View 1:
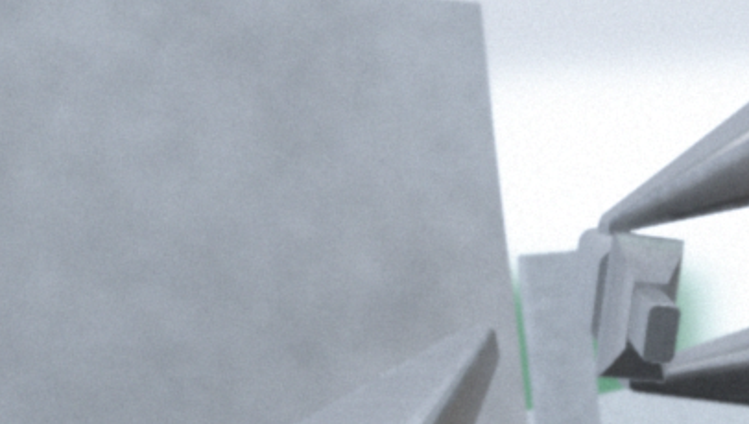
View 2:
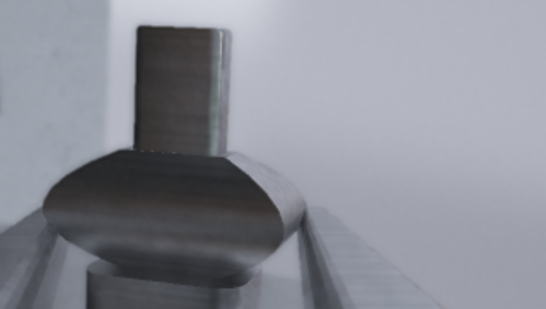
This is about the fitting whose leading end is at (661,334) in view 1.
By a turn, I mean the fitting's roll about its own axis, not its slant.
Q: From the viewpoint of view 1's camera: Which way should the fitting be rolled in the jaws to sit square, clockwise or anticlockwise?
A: anticlockwise

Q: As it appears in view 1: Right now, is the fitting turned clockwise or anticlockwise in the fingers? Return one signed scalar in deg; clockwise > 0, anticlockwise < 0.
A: +15

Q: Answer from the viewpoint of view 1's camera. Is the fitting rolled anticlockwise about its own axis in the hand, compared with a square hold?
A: no

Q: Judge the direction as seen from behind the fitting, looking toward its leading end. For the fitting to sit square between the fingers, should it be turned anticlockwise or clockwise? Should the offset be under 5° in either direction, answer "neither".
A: clockwise
